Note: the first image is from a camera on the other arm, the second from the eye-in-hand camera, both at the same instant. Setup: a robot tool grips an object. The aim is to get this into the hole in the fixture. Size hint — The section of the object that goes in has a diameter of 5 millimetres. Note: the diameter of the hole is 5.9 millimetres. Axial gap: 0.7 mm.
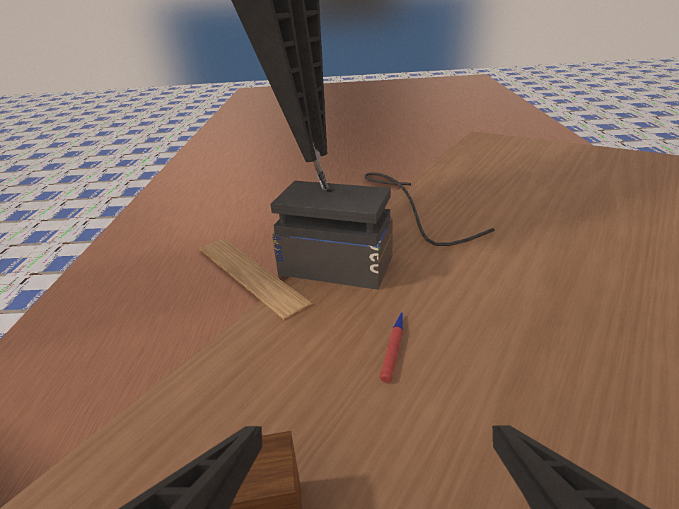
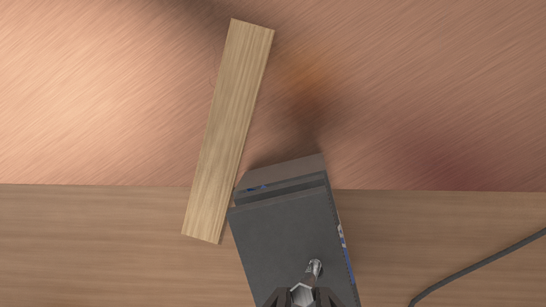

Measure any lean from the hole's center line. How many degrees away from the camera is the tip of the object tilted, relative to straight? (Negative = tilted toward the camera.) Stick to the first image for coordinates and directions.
3°

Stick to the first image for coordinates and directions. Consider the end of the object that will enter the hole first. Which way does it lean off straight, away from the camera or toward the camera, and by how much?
Away from the camera, 3°

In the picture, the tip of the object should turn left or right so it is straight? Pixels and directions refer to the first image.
left

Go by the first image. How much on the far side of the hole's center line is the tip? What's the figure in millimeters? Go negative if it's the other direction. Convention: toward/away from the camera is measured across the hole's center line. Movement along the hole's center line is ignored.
1.9

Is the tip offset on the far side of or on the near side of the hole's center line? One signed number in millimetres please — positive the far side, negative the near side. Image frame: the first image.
1.9

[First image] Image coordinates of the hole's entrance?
(330, 190)

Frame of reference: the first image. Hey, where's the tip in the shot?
(325, 188)

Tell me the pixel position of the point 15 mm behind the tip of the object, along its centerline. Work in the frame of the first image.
(319, 169)

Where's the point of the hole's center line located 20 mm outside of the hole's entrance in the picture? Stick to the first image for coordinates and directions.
(328, 163)

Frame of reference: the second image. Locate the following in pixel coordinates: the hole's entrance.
(316, 271)

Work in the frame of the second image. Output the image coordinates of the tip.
(315, 264)

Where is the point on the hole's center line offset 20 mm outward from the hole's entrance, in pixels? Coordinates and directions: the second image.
(317, 302)

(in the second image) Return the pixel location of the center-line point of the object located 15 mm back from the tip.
(309, 279)

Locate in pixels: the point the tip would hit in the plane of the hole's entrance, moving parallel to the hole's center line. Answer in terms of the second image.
(315, 263)

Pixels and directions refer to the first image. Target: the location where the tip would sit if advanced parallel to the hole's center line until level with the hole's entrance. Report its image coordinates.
(325, 189)

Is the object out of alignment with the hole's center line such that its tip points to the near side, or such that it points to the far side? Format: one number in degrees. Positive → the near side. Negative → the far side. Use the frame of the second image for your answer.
-10

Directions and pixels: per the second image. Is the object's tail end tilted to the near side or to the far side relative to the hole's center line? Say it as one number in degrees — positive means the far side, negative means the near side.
-10
